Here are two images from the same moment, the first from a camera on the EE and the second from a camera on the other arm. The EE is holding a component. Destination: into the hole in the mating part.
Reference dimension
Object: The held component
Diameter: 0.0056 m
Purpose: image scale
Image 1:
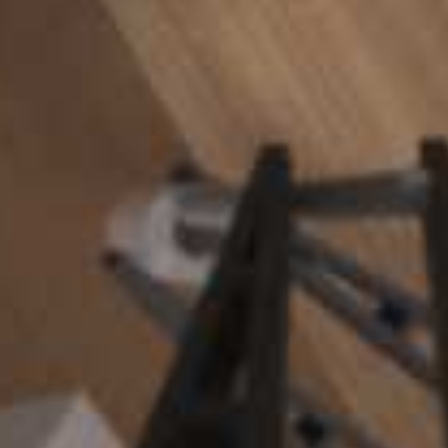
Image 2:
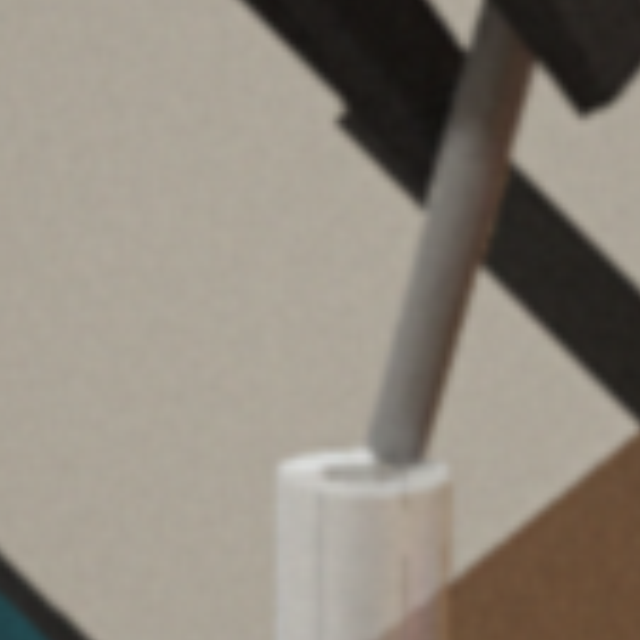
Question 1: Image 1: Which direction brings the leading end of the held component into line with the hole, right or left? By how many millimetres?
right, 0.7 mm

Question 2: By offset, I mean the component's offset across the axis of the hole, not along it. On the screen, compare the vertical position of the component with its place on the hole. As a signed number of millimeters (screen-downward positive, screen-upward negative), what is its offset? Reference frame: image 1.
-3.8 mm

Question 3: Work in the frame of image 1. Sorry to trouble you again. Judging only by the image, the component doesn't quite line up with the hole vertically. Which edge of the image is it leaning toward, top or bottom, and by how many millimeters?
Top, 3.8 mm

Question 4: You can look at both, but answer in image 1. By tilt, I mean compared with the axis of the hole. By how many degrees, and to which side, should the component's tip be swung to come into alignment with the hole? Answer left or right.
20 degrees, right
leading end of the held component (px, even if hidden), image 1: (194, 207)
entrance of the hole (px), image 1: (197, 233)
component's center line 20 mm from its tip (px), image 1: (273, 202)
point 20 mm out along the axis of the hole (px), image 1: (227, 234)
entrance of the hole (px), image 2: (364, 472)
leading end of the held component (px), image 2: (393, 454)
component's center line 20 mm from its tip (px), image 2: (450, 250)
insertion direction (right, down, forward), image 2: [-0.01, 0.99, 0.11]
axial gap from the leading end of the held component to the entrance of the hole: 0.9 mm
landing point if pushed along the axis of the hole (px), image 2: (393, 464)
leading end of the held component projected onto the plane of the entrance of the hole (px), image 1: (193, 207)
